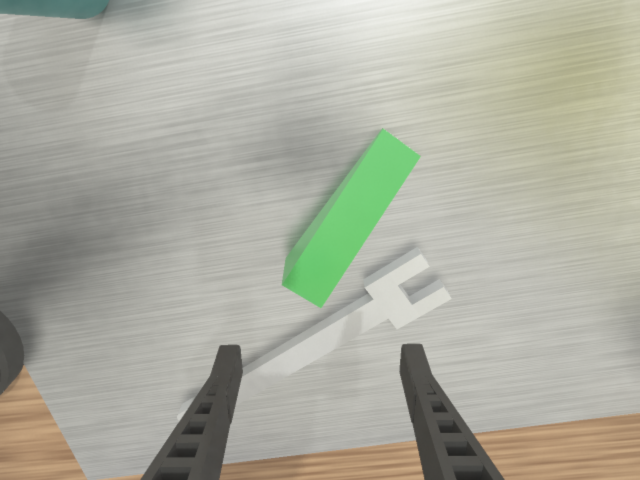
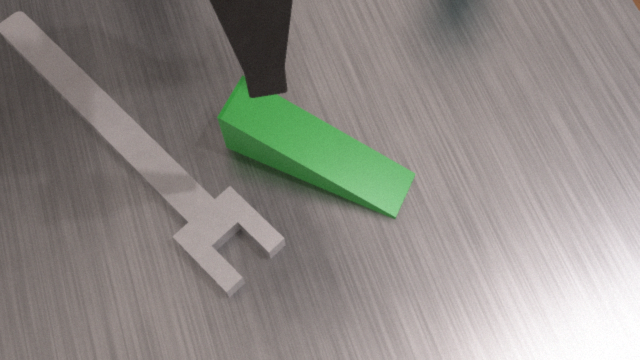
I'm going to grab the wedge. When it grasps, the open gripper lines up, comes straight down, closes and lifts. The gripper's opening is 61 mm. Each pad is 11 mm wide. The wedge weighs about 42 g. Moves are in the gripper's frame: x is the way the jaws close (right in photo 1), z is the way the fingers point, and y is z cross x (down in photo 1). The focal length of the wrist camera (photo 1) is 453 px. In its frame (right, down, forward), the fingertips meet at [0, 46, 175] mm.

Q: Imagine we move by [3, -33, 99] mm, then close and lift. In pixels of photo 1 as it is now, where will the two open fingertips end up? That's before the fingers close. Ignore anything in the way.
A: [270, 194] and [380, 194]

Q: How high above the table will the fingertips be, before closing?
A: 10 mm

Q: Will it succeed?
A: No.

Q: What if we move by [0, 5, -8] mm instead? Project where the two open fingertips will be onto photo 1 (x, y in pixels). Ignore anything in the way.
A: [239, 383] and [402, 382]

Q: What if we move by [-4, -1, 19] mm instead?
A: [240, 327] and [383, 326]

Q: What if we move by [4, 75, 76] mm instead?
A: [277, 375] and [378, 375]

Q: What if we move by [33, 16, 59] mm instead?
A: [324, 308] and [442, 308]

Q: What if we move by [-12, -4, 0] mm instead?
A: [210, 351] and [370, 350]

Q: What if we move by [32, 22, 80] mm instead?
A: [323, 298] and [430, 297]

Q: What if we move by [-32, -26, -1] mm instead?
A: [146, 304] and [315, 303]
